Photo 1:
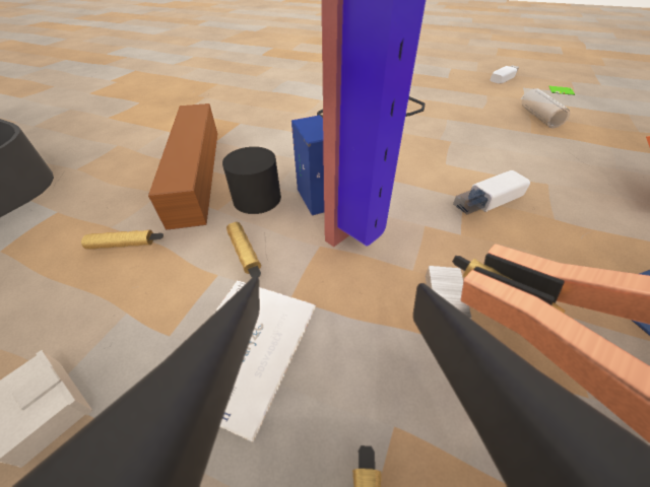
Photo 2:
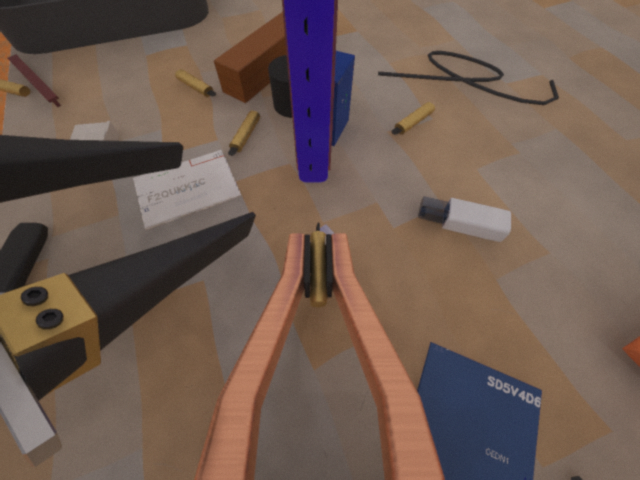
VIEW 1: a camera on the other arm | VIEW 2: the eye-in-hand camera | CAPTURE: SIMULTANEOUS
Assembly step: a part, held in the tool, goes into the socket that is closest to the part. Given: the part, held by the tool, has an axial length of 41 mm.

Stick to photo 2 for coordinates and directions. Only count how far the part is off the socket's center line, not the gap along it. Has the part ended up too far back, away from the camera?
No
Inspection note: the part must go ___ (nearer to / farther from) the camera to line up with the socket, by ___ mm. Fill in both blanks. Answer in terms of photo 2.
Farther from, 2.0 mm
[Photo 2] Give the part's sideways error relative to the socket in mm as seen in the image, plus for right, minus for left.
+3.6 mm
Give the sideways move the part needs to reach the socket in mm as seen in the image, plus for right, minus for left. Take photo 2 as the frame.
-3.6 mm
